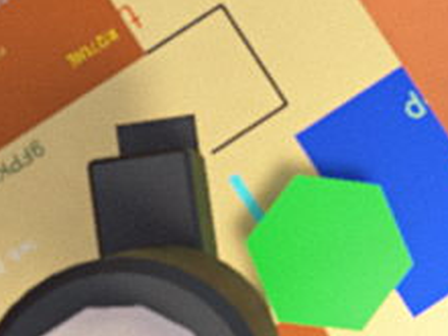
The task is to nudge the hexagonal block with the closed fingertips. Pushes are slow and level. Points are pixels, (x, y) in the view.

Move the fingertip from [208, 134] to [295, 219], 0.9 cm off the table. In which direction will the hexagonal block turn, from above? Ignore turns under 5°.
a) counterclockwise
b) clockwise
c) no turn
c
